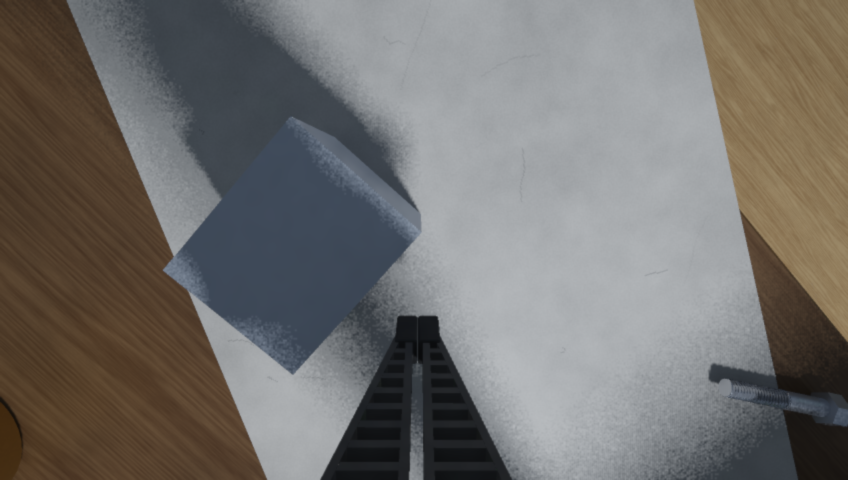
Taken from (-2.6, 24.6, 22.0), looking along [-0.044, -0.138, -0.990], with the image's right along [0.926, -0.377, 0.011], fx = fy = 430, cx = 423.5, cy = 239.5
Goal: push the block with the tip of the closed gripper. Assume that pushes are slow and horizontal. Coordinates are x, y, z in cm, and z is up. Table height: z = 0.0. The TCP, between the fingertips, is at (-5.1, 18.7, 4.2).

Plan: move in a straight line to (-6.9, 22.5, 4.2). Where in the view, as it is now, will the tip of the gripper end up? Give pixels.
(345, 263)

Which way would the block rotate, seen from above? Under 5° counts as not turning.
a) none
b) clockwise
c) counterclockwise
a
